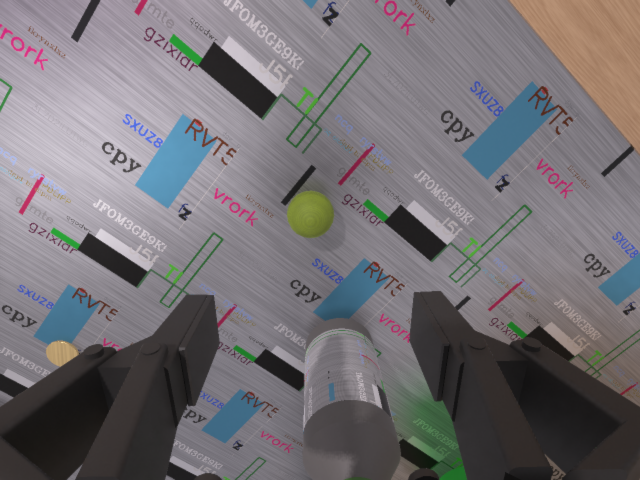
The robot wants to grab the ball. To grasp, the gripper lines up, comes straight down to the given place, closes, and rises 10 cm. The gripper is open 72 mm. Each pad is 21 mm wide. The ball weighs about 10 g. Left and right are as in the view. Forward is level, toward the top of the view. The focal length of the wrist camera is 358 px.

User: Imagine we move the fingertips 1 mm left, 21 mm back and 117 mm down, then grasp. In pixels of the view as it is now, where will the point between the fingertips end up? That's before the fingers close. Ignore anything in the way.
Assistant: [312, 251]

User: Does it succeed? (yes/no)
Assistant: no

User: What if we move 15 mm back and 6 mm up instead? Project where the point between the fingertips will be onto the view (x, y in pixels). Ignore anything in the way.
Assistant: [314, 362]

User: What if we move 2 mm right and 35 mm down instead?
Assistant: [318, 276]
